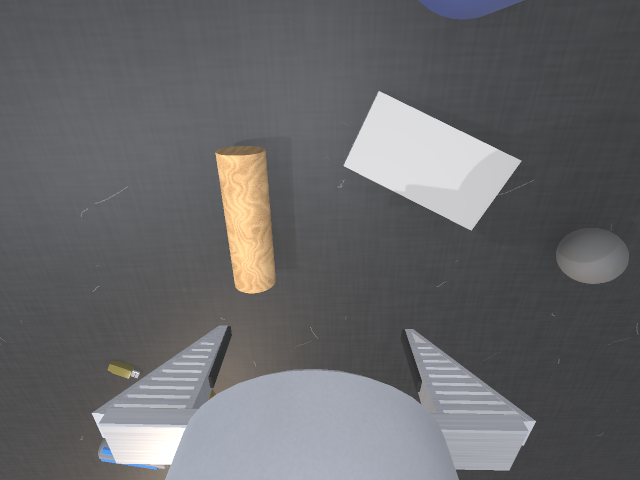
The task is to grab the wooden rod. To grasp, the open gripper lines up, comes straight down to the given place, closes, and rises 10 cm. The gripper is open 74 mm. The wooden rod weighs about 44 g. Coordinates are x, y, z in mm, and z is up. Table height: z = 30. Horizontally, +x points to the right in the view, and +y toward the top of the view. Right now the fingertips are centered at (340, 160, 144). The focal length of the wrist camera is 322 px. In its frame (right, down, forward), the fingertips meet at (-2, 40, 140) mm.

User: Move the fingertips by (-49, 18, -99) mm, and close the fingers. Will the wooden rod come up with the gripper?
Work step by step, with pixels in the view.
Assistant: Open fingertips: (192, 209) and (300, 211)
Their height above the table: 15 mm
Way in: clear.
The fingers overlap it by 16 mm from their tips.
Width at the pads: 30 mm
Once gripped, the pads press on it head-on.
Weight: about 44 g
Center of mass: (248, 222), 9 mm horizontally from the middle of where it's gripped
The pads can hold that.
Answer: Yes.

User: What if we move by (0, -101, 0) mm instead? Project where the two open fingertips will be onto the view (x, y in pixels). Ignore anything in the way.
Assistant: (253, 464) and (381, 466)

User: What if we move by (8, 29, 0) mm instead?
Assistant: (243, 273) and (430, 277)

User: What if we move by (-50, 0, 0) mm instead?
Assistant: (116, 330) and (286, 333)

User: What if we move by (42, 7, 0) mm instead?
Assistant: (327, 318) and (501, 322)

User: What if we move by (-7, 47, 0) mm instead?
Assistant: (196, 232) and (395, 236)

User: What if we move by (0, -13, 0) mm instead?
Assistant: (234, 351) and (397, 354)

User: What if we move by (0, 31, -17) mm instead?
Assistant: (232, 248) and (400, 251)
